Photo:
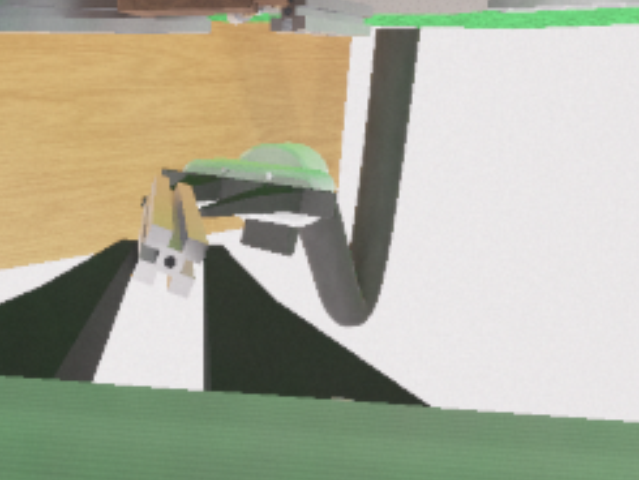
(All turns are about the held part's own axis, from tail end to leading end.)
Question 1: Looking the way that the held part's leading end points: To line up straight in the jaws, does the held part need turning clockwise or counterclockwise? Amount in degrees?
counterclockwise, 18.2°
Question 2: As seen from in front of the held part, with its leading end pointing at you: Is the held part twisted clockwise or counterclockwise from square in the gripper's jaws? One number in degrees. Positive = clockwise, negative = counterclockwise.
-18.2
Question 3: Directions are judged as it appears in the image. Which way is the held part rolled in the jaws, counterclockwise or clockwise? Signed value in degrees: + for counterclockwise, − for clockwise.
-18.2
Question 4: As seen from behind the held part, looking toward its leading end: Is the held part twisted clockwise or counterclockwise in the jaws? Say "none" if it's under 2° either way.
clockwise
